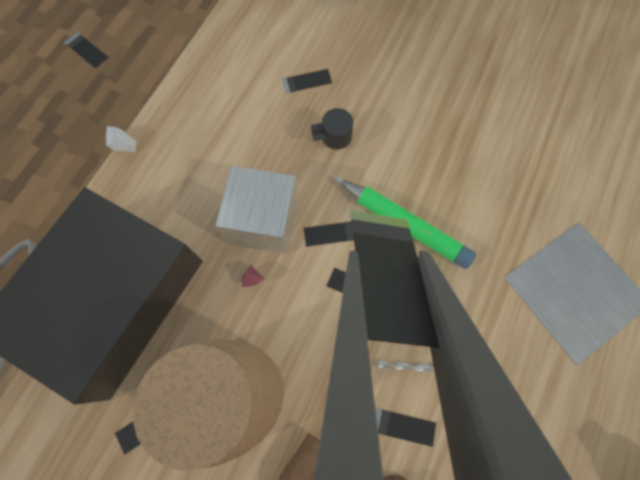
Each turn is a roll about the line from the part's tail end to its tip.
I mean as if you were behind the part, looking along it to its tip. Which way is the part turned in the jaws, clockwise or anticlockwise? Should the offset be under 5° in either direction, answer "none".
Clockwise

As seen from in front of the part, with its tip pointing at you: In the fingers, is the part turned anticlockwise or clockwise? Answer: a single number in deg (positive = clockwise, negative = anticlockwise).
-12.3

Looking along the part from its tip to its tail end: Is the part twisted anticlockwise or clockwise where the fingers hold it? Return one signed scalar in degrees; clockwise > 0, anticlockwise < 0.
-12.3

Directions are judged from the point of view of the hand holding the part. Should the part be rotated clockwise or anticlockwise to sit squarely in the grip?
Anticlockwise

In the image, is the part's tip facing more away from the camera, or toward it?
Away
